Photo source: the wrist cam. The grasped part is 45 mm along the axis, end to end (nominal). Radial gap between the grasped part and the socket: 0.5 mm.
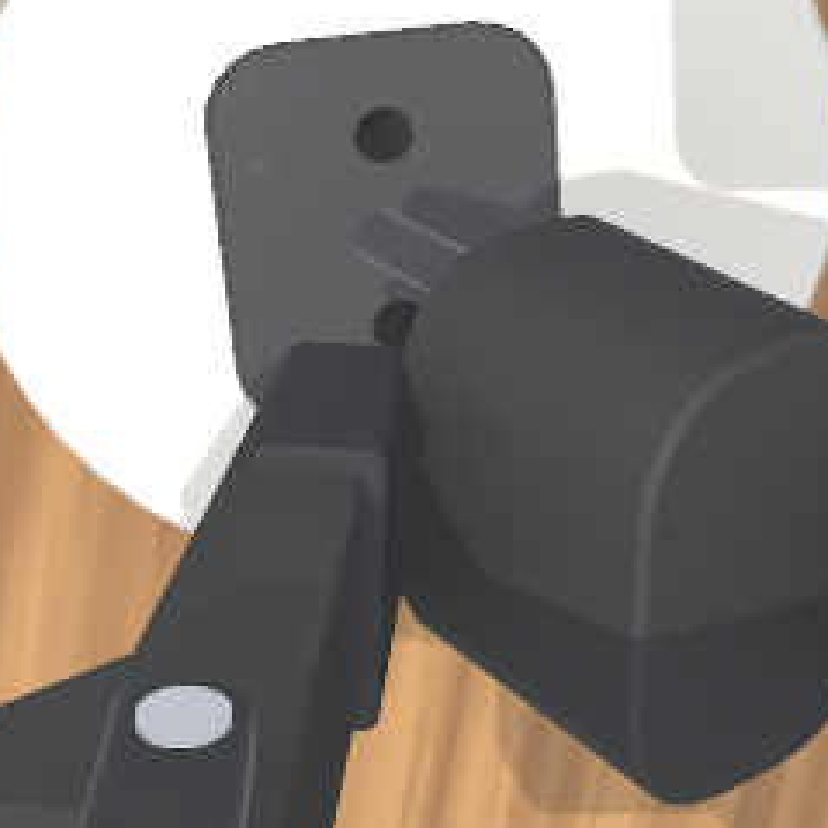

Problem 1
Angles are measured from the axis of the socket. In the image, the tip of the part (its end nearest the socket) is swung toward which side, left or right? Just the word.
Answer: left

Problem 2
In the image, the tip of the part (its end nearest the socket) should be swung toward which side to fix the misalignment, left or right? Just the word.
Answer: right

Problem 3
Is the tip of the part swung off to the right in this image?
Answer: No.

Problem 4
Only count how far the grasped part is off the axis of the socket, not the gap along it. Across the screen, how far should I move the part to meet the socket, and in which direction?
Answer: 3.6 mm to the right

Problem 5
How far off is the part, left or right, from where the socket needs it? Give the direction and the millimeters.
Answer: 3.6 mm left

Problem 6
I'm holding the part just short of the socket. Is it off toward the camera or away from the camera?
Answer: It's off away from the camera.

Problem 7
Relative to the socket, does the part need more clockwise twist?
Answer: No.
